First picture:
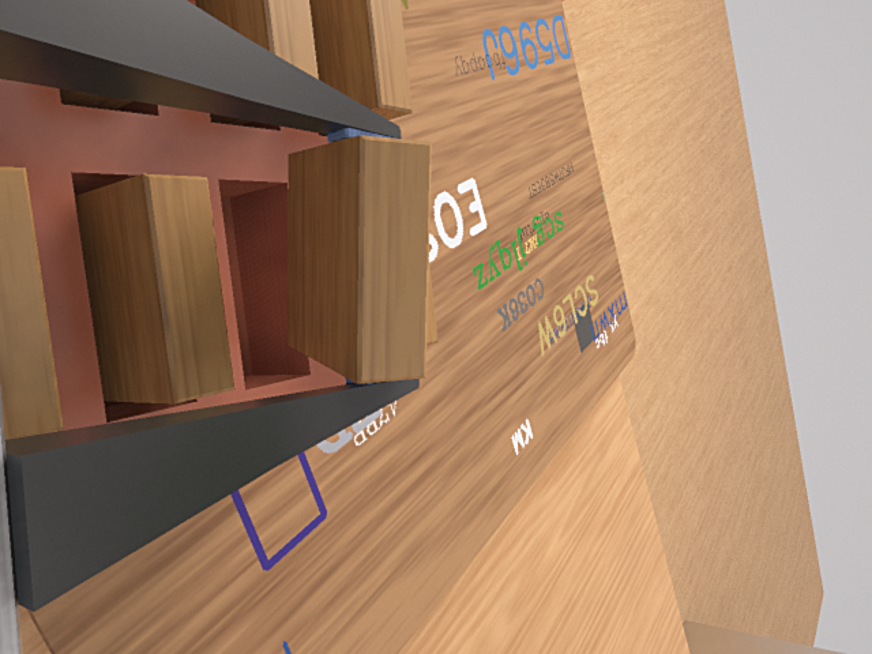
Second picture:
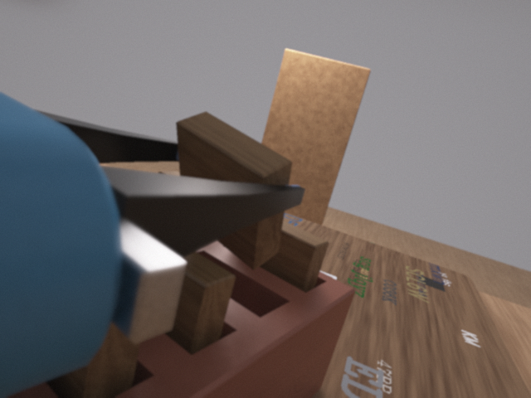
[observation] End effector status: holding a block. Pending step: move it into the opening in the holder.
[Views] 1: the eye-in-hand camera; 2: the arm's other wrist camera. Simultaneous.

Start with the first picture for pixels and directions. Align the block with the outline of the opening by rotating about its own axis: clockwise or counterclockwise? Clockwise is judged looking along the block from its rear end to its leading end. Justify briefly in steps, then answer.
Across its leading end, its midline runs from (316, 340) to (316, 159)
Matched to the opening, that would run from (321, 339) to (311, 159)
So it's rolled about 3° clockwise
Answer: counterclockwise
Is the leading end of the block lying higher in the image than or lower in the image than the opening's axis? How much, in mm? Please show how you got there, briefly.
Leading end at (316, 251), opening at (267, 282)
Gap along the axis ≈ 16.4 mm
Pushed straight in, it lands at (264, 259)
Its miss has a component of 22.8 px up in the image
Scale that way ≈ 4.69 px/mm
Offset = 22.8 / 4.69 = 4.9 mm
Answer: higher, 4.9 mm
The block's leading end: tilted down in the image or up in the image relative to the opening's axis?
up
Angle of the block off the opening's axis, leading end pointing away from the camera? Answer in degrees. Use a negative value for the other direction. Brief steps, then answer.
If it were straight, the block would be seen about 43° from end-on
It's seen about 18° from end-on
Its rear end leans 43 - 18 = 25° toward the camera, so its leading end points away from the camera
Answer: 25
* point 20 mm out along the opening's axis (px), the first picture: (332, 274)
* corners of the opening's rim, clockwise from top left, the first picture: (218, 179), (287, 182), (310, 374), (245, 390)
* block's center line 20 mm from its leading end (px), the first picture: (352, 256)
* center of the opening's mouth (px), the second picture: (228, 279)
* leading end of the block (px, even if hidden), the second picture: (228, 232)
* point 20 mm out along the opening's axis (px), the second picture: (241, 228)
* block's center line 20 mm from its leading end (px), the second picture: (229, 188)
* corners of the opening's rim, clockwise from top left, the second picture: (169, 258), (203, 250), (290, 301), (260, 317)
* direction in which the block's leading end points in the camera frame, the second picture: [-0.09, 0.76, 0.65]
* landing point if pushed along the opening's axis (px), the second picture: (218, 273)
